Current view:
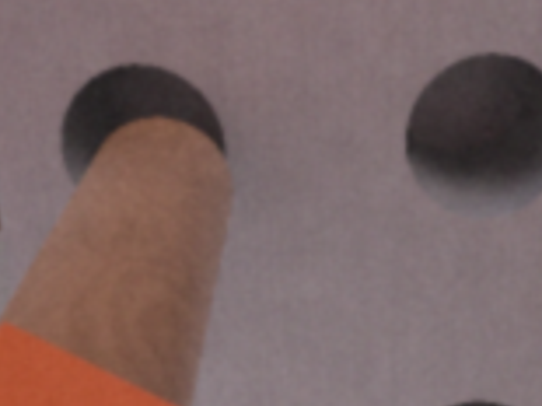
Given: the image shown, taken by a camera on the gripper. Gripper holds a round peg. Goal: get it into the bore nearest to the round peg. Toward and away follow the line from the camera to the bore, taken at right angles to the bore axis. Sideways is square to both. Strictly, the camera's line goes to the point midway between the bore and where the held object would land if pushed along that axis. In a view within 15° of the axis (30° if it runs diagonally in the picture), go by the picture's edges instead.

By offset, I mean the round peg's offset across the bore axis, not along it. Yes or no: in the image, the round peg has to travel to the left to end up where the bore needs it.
Yes
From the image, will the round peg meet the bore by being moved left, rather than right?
Yes
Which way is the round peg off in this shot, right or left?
It's off to the right.
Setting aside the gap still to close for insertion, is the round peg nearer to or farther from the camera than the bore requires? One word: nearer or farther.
farther
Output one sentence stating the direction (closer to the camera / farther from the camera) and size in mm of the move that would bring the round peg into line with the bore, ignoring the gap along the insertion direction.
Move it 2.0 mm closer to the camera.
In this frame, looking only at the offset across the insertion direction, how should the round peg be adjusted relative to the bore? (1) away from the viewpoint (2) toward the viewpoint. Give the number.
2
